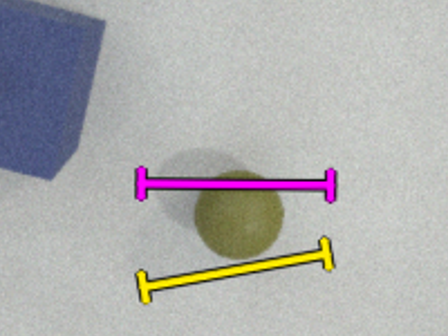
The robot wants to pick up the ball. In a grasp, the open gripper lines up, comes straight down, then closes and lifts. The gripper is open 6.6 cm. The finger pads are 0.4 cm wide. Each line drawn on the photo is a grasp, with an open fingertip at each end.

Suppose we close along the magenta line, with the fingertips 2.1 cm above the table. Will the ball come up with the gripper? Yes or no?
No
